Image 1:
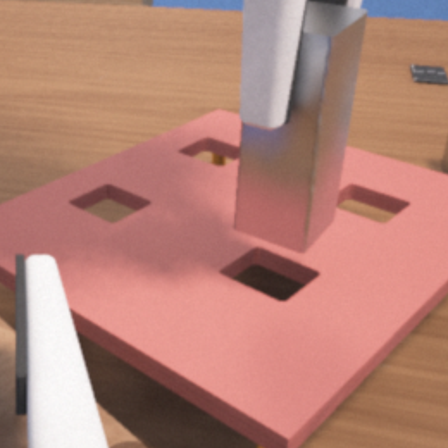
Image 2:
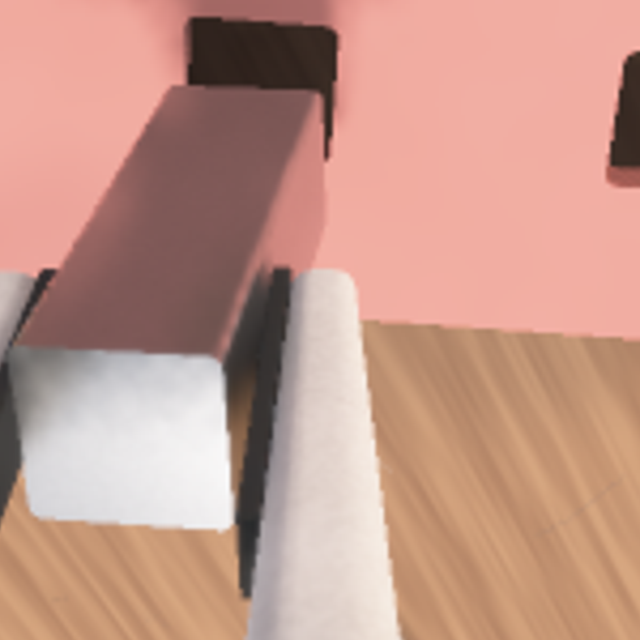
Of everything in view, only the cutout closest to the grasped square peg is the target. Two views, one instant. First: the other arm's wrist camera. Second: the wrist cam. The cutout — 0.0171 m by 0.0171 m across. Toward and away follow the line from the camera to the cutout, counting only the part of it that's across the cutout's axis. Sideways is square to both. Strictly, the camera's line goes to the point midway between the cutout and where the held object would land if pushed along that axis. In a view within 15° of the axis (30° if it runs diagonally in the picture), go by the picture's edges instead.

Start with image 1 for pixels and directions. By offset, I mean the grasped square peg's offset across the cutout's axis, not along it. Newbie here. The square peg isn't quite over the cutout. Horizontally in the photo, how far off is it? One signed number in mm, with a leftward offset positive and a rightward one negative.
-1.5 mm
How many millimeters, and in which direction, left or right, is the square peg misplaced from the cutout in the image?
1.5 mm, right
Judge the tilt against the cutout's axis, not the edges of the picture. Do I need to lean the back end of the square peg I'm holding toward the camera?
No.
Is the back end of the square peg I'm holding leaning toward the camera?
Yes.
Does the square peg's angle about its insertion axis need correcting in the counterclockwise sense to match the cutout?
No.
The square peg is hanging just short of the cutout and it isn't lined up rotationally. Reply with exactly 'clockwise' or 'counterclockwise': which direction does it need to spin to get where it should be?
clockwise
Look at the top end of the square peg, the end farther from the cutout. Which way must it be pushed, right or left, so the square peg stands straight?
Right
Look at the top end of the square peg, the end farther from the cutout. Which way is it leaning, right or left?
Left
